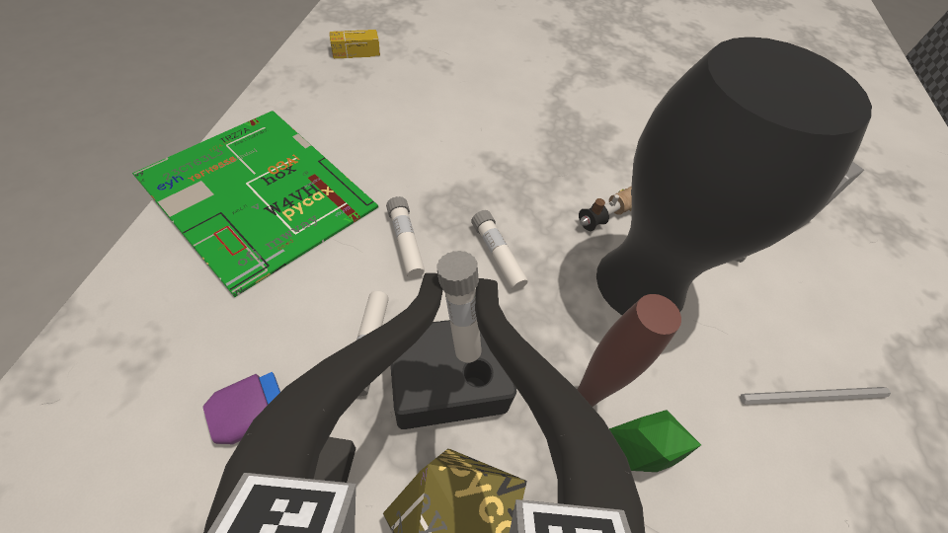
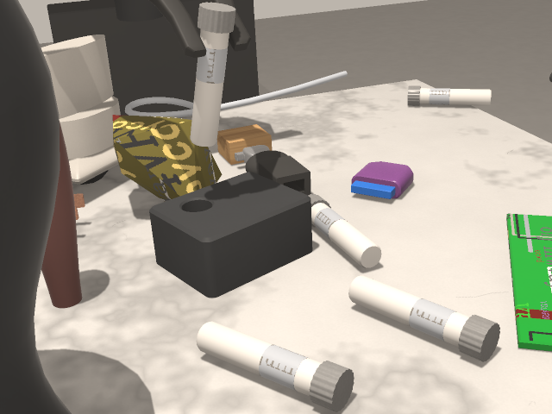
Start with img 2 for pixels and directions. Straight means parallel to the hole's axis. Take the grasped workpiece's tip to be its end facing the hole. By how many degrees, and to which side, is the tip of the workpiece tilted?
11° to the left
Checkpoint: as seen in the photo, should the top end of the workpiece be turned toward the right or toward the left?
left
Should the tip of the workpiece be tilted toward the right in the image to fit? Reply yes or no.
yes
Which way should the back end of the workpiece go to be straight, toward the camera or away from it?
Away from the camera, by 4°.
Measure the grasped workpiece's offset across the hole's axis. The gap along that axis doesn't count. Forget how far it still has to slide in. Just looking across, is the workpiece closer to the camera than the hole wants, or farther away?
farther away
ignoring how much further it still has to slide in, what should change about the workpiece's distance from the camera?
make it closer
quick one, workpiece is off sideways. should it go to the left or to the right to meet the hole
to the left
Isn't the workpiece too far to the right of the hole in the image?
Yes
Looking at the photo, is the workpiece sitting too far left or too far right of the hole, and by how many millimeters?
Too far right, 5 mm
